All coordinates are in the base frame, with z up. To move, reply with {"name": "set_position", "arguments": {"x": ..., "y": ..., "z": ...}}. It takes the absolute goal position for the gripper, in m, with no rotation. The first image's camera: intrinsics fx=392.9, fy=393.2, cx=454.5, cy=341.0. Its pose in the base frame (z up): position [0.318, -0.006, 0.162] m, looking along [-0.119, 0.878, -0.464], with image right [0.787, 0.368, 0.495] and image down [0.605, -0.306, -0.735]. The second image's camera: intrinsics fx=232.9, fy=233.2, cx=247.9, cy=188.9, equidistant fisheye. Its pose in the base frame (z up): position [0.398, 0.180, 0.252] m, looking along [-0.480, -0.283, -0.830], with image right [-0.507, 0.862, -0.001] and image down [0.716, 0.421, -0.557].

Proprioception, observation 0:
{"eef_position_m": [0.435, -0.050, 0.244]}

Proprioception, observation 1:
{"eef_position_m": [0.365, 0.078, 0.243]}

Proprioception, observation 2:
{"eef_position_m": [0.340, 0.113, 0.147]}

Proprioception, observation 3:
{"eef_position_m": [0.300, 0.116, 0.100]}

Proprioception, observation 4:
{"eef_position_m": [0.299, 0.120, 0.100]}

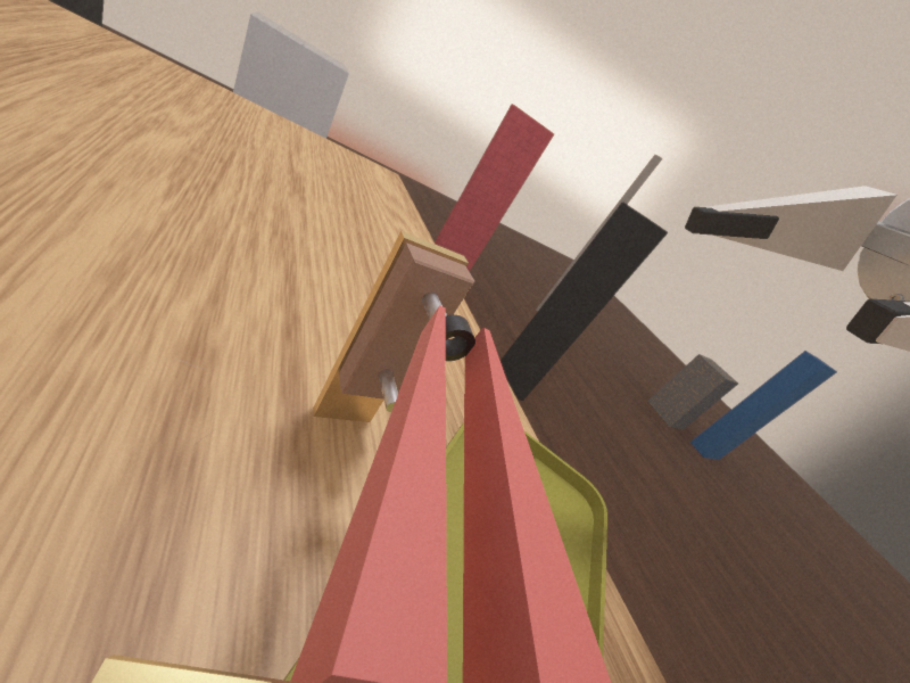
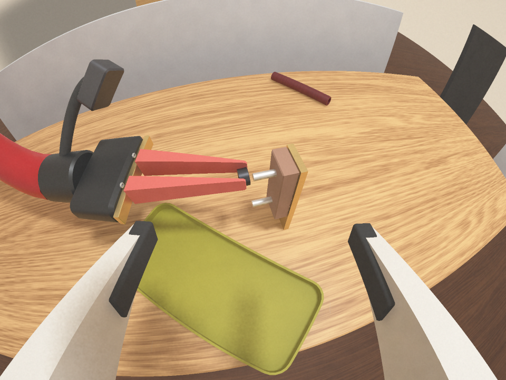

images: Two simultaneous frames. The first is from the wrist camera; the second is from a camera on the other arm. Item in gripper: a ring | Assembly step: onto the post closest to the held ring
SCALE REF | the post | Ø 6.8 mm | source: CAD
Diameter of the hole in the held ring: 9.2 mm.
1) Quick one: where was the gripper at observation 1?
[0.365, 0.078, 0.243]
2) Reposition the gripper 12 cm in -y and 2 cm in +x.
{"name": "set_position", "arguments": {"x": 0.319, "y": 0.000, "z": 0.100}}
